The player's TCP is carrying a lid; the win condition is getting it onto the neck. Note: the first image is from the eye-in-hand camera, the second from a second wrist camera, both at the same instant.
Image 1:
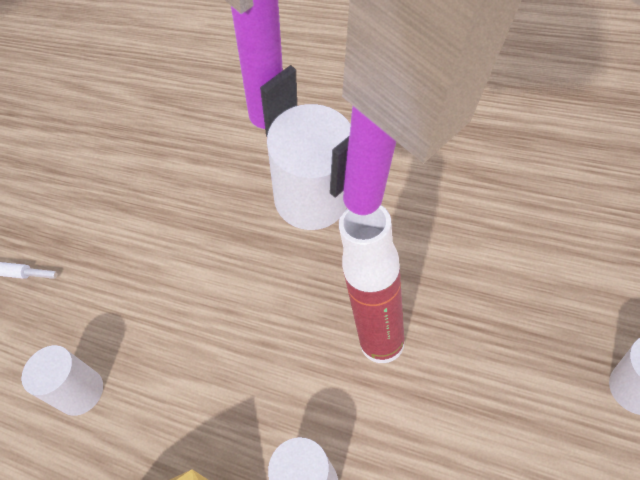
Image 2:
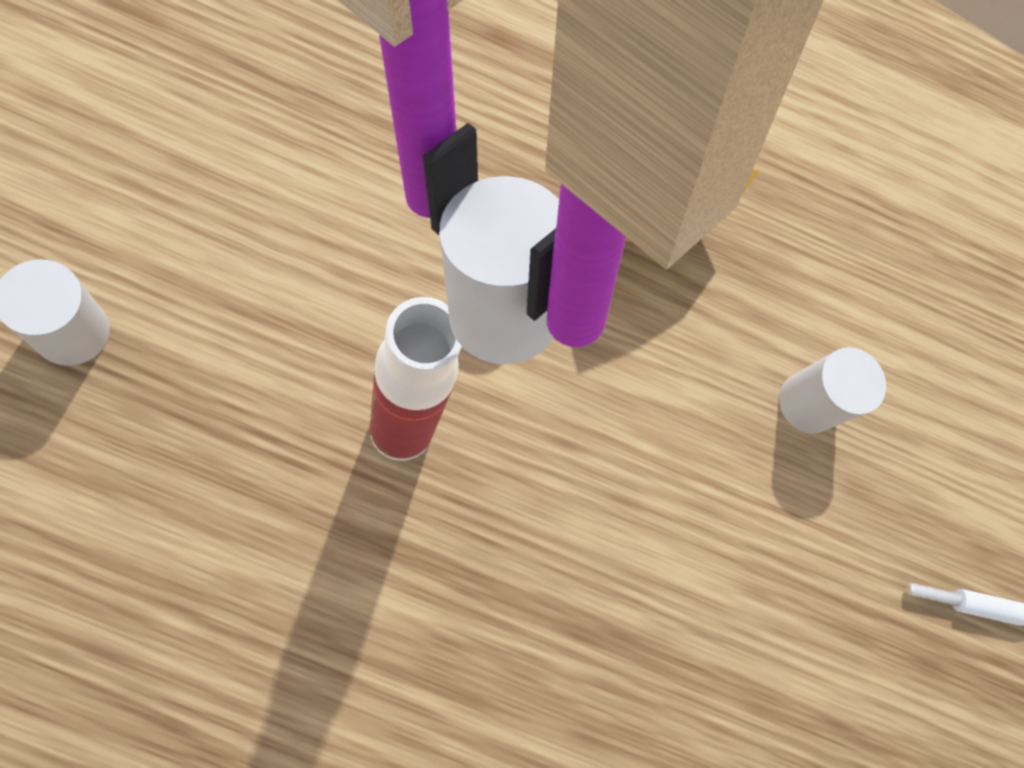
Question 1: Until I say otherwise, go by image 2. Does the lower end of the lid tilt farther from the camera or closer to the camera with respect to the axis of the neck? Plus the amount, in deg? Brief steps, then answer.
Lower end at (504, 315)
20 mm back along its center line: (505, 258)
If it were straight, that would be at (523, 274)
The difference has a component of 10.3 px farther from the camera
At about 5.3 px/mm, that's 10.3 / 5.3 = 1.9 mm
Its back end leans asin(1.9 / 20) = 5° that way, so its lower end points closer to the camera
So: closer, 5 degrees
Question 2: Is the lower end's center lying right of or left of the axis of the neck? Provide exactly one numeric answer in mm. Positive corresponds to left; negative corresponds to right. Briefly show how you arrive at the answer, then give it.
Lower end at (504, 315), neck at (425, 333)
Gap along the axis ≈ 14.3 mm
Pushed straight on, it lands at (492, 338)
Its miss has a component of 65.6 px right
Scale that way ≈ 4.82 px/mm
Offset = 65.6 / 4.82 = 13.6 mm
So: -13.6
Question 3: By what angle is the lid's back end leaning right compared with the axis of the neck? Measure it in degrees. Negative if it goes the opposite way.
-12
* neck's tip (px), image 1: (364, 221)
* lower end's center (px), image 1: (311, 196)
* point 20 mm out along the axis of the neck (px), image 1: (358, 180)
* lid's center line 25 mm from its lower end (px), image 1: (311, 147)
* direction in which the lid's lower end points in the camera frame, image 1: [-0.01, 0.42, 0.91]
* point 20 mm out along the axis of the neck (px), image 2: (433, 297)
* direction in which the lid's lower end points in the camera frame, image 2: [-0.01, 0.42, 0.91]
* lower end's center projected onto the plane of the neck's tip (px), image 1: (318, 225)
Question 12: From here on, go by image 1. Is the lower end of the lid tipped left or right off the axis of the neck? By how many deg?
left, 8 degrees
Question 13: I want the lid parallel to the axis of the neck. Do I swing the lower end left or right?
right
